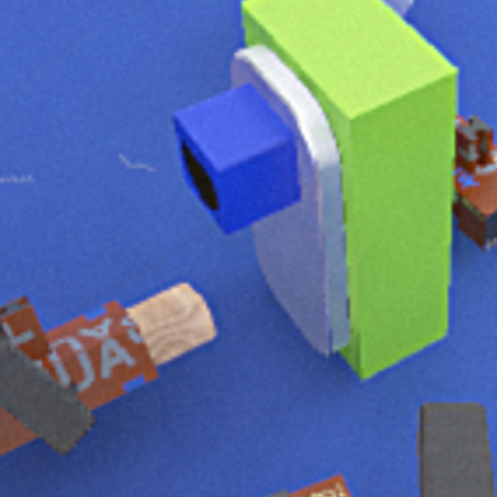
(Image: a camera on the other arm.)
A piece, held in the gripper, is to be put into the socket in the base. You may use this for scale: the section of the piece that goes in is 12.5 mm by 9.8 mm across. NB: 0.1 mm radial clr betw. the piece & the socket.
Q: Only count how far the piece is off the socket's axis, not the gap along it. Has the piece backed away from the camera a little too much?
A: Yes
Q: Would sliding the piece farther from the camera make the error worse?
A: Yes
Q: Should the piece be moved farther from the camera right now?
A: No
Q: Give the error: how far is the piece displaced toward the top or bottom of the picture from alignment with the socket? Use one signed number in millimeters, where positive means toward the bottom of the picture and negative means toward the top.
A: +20 mm
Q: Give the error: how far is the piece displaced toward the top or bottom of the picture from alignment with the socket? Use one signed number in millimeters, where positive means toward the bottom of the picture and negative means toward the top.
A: +20 mm
